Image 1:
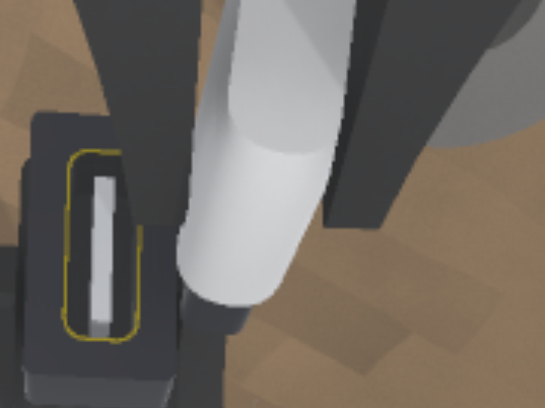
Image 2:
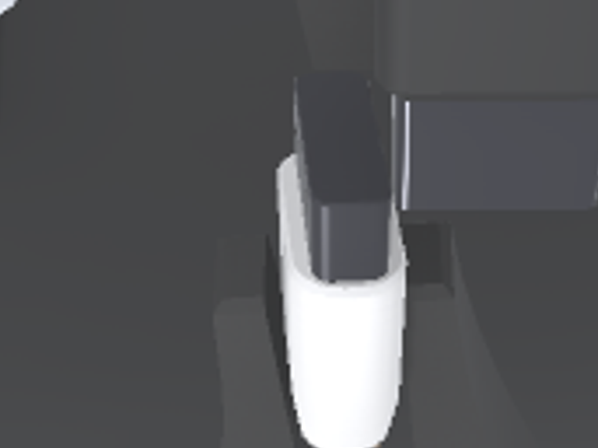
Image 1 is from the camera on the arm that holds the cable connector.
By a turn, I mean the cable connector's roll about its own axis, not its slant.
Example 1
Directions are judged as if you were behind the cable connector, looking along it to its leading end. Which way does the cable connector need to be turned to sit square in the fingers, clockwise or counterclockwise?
Counterclockwise
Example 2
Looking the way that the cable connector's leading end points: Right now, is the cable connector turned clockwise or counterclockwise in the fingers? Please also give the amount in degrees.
7° clockwise
